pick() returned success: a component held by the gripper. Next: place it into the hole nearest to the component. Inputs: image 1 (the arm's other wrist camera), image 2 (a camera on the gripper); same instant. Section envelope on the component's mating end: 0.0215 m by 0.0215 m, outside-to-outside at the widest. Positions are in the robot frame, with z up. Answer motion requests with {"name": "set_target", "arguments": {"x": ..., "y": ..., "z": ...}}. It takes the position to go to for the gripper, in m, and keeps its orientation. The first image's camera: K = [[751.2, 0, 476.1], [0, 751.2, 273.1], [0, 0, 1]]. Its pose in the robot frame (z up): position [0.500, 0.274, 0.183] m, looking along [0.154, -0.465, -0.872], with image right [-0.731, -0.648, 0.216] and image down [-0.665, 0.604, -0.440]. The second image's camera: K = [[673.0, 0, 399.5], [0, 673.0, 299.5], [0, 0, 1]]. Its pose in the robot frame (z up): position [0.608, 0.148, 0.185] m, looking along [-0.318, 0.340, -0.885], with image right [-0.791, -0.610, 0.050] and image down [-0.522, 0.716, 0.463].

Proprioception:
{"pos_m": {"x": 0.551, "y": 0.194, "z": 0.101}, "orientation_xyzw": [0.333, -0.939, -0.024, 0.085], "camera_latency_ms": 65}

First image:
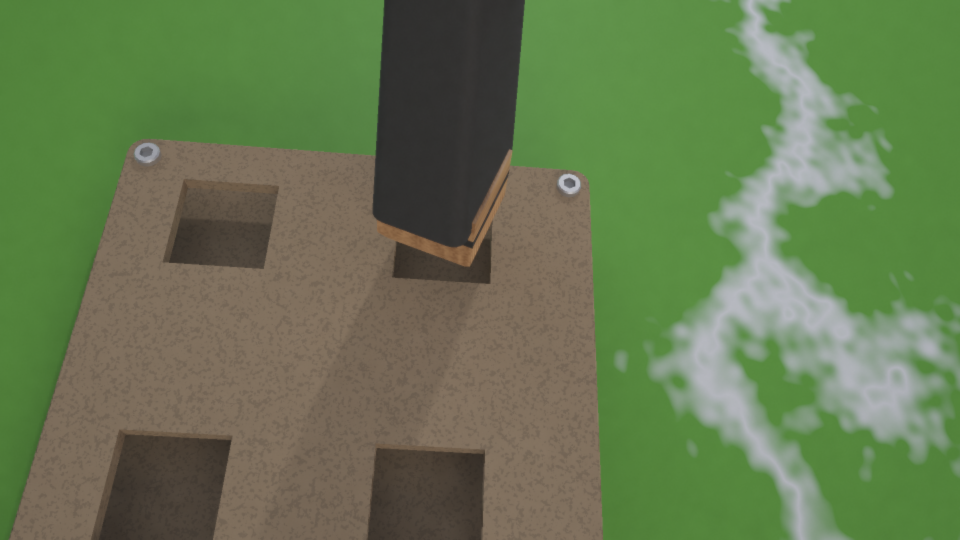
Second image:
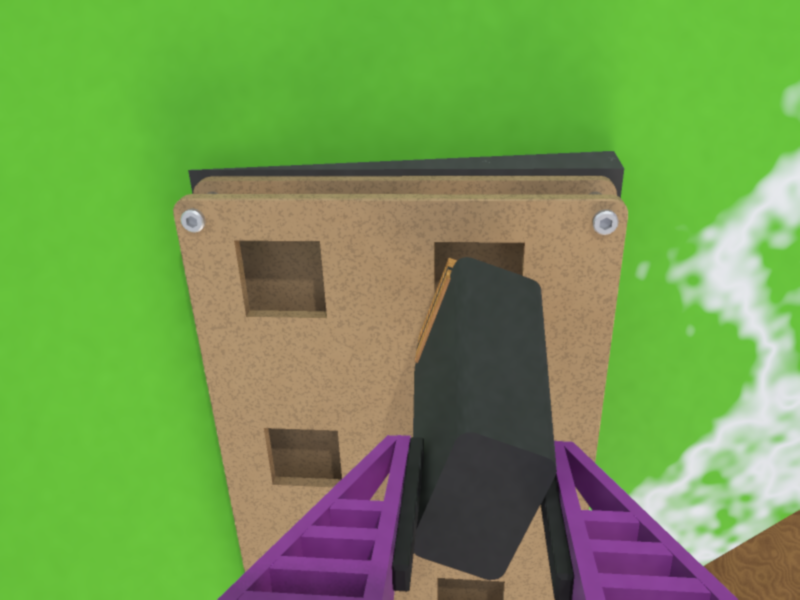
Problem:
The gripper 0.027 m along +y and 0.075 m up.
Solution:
{"name": "set_target", "arguments": {"x": 0.551, "y": 0.221, "z": 0.176}}
